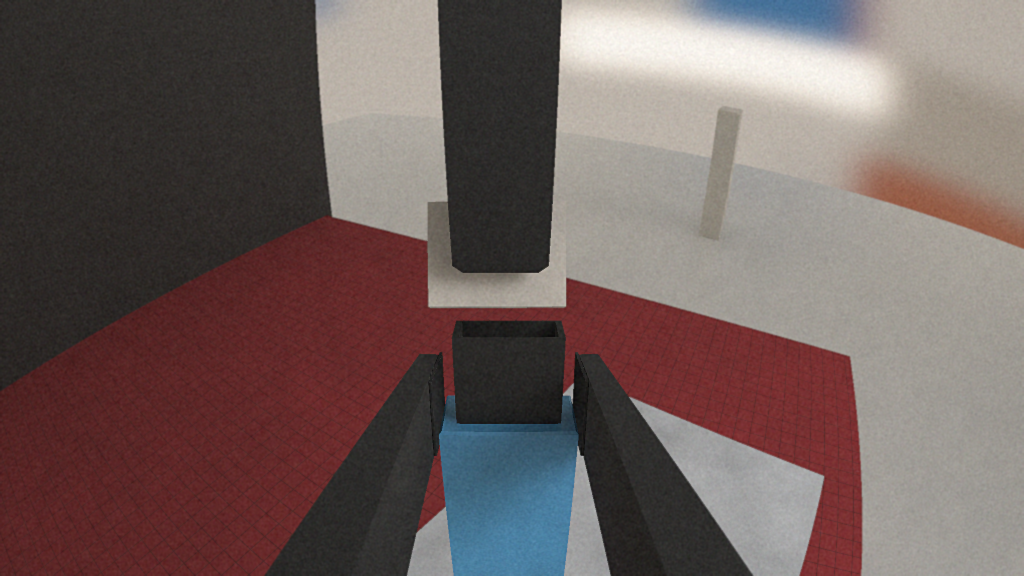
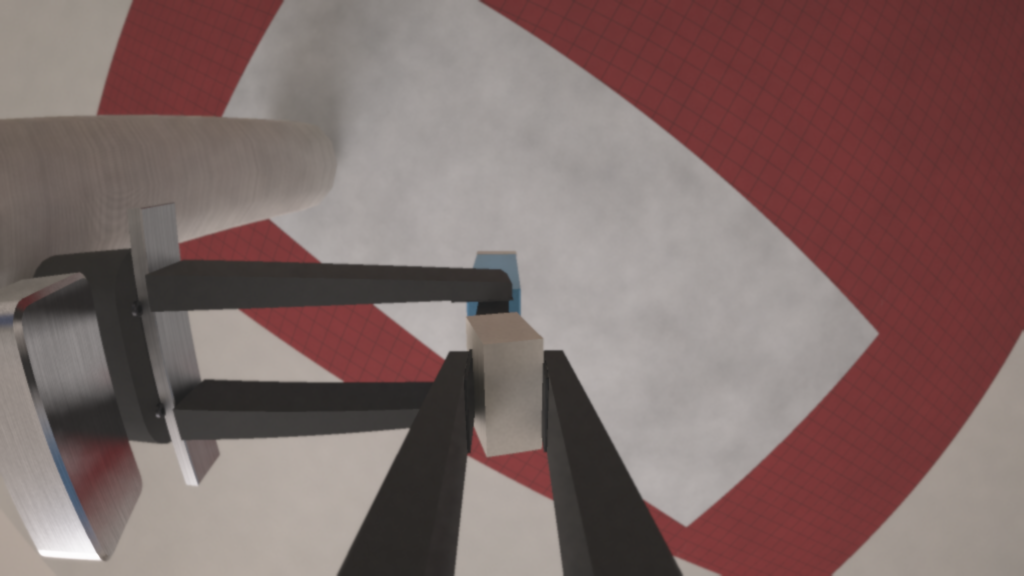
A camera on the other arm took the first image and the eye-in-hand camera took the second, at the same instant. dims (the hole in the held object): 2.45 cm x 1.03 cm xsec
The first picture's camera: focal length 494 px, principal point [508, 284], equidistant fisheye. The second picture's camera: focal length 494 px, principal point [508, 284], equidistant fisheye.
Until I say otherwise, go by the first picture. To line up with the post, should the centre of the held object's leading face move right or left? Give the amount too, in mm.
2.3 mm right

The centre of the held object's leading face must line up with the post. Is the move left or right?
Right

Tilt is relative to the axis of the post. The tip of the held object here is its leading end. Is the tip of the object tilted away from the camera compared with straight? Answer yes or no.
no

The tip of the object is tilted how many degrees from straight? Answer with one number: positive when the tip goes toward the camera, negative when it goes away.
+14°

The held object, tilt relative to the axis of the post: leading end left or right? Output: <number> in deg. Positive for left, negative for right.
0

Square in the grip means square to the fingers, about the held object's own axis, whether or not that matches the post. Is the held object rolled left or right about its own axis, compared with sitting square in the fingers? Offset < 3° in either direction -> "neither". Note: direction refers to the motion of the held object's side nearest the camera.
neither
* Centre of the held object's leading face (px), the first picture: [497, 304]
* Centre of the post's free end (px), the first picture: [508, 328]
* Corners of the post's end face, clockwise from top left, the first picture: [456, 320], [561, 320], [565, 337], [451, 337]
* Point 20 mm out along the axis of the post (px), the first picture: [508, 237]
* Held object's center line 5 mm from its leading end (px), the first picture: [497, 280]
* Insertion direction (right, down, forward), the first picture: [0.00, 0.95, 0.32]
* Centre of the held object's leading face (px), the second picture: [492, 364]
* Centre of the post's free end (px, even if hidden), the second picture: [492, 364]
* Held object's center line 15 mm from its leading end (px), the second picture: [507, 389]
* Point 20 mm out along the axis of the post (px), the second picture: [490, 398]
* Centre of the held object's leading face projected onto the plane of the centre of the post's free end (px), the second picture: [492, 356]
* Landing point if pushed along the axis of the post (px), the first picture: [498, 328]

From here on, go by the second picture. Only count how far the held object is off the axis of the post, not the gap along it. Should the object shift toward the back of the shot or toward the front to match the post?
Toward the back

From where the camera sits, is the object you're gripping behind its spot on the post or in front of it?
In front
